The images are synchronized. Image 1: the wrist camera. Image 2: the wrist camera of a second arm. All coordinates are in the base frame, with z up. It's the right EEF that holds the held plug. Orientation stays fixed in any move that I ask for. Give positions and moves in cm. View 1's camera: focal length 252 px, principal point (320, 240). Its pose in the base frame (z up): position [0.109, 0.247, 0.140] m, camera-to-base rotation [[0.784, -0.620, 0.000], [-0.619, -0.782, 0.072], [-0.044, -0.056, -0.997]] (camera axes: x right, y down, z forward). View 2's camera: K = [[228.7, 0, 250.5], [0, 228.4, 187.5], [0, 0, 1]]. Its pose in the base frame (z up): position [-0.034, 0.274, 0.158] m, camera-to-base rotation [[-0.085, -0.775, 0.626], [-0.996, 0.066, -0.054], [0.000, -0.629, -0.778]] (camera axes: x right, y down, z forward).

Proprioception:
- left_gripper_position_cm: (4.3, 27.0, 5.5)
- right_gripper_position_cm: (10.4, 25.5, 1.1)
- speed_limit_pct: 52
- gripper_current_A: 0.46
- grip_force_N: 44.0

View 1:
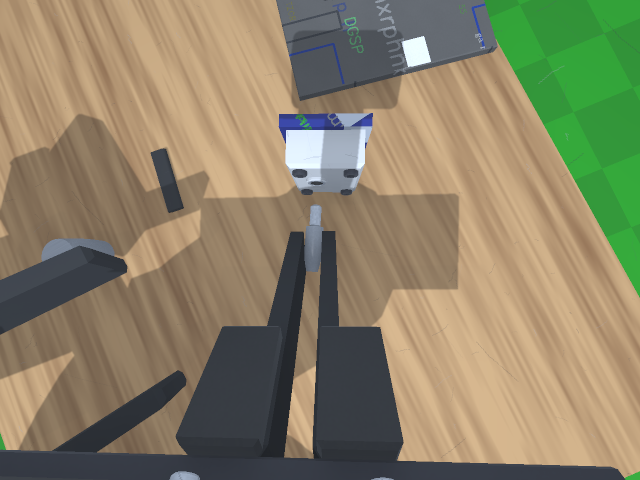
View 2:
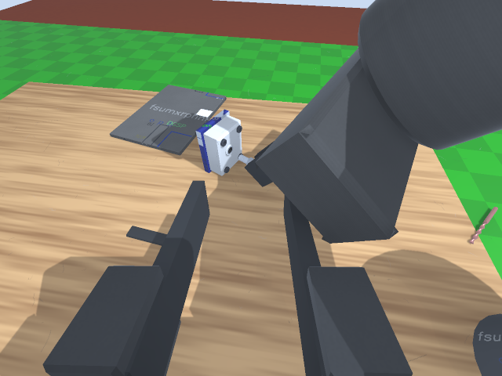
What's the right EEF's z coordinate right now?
1.1
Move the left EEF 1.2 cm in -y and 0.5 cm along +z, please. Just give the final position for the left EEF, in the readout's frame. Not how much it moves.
(4.3, 25.8, 6.0)
